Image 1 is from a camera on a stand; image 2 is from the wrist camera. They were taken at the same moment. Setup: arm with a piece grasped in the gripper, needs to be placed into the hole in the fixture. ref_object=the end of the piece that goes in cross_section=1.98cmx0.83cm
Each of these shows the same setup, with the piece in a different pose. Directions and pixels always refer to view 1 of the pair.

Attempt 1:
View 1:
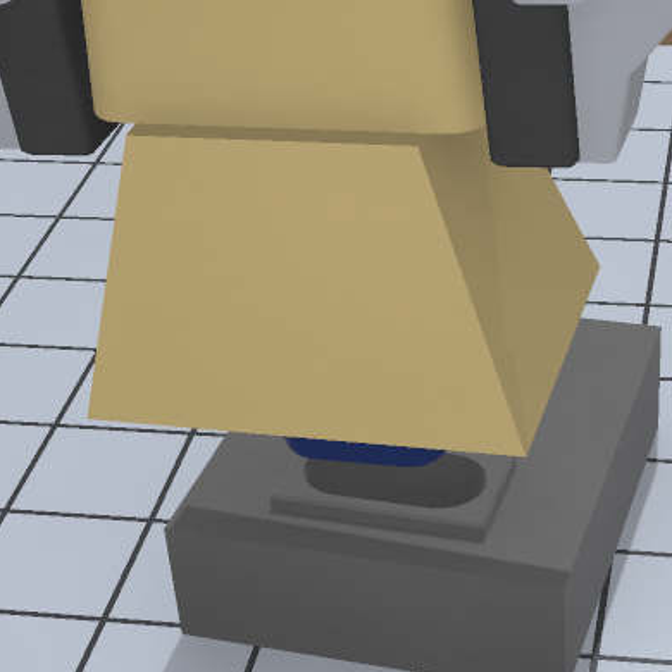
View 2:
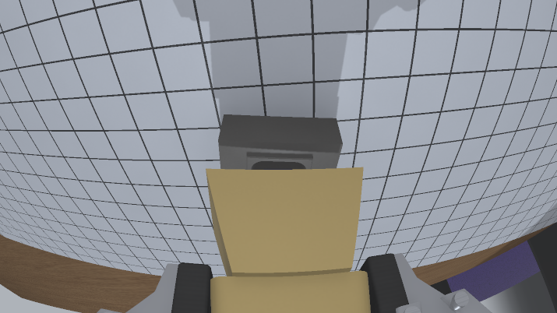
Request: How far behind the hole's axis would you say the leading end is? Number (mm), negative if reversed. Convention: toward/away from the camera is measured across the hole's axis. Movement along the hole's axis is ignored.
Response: -7
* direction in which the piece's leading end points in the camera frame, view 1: [0.12, 0.76, 0.64]

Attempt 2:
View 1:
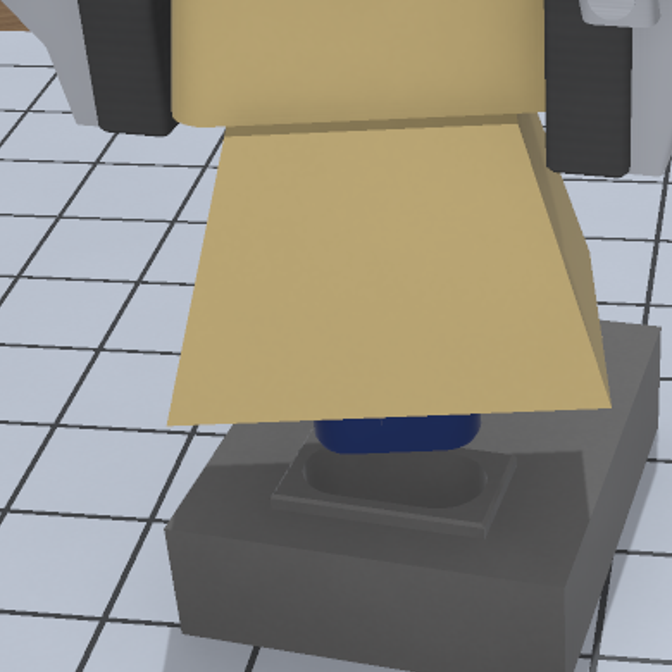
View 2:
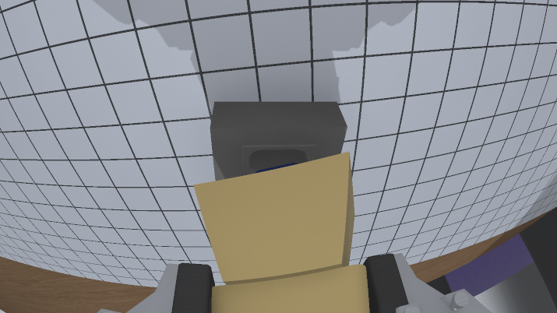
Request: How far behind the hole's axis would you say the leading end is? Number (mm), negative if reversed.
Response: +2
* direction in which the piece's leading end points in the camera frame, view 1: [0.05, 0.80, 0.60]

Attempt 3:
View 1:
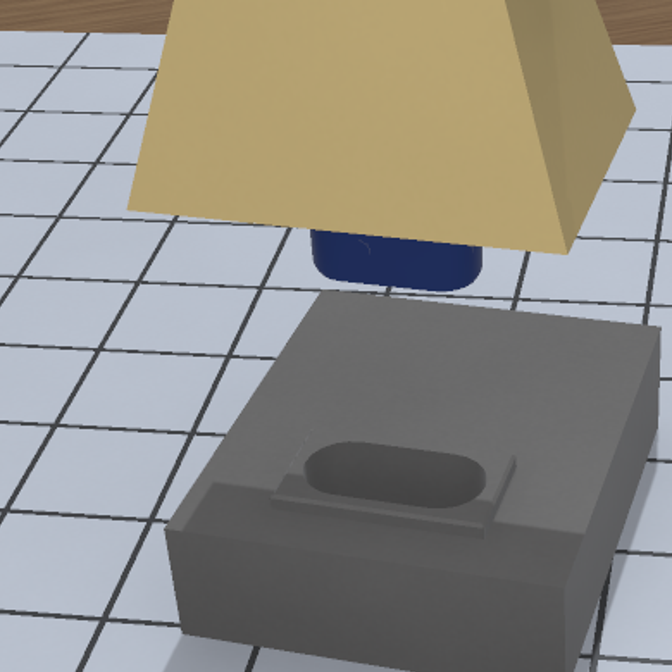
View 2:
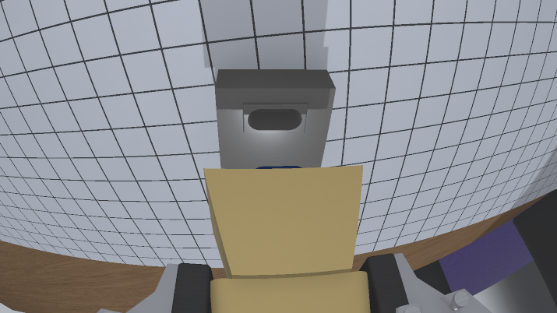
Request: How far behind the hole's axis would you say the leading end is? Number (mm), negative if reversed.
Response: +5
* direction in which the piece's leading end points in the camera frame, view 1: [0.05, 0.80, 0.60]

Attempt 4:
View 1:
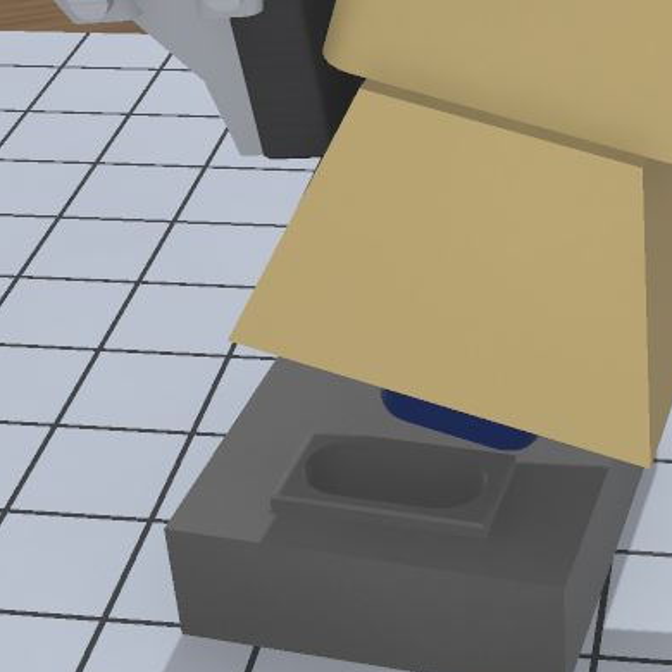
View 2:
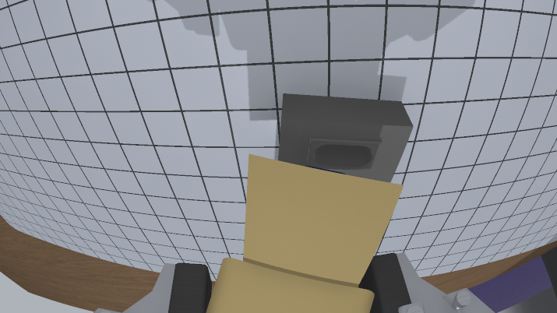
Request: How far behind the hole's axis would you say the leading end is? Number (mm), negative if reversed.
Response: +3
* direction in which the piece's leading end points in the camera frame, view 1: [-0.15, 0.75, 0.65]
